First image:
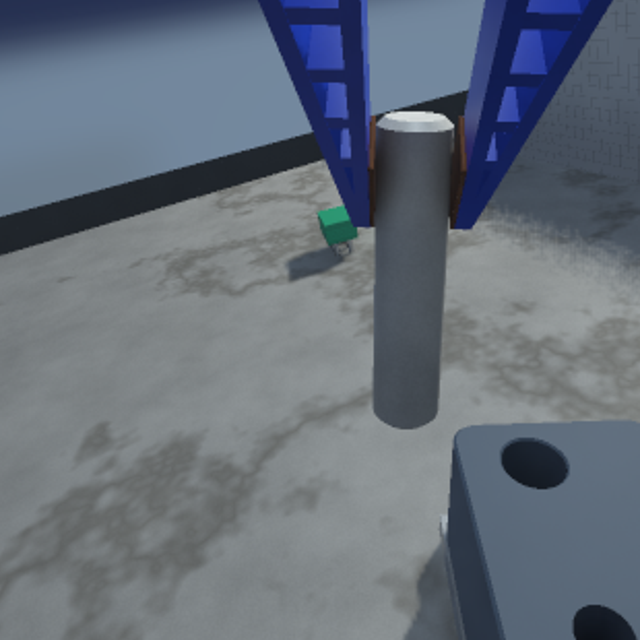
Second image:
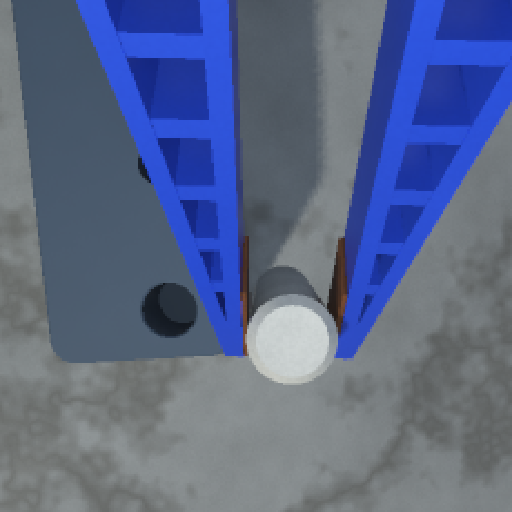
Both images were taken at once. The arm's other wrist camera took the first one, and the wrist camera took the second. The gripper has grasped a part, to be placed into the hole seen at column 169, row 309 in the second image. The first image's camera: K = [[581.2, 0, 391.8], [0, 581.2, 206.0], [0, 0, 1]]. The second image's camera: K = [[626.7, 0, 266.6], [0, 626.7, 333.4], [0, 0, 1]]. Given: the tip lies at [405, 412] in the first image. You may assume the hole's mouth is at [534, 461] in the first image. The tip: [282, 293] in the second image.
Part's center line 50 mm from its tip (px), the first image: [410, 248]
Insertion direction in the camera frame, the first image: [-0.02, 0.94, 0.33]
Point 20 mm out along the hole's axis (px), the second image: [160, 316]
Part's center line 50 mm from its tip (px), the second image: [287, 316]
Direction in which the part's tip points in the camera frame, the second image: [0.00, -0.18, 0.98]
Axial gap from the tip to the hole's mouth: 26 mm
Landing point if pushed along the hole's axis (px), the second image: [280, 286]
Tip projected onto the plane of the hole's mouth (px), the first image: [402, 482]

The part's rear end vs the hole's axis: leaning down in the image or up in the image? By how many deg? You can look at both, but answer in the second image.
Down, 1.1°

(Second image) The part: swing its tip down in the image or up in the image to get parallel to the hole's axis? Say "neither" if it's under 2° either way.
neither

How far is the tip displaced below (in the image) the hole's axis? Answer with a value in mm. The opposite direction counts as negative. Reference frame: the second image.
-9
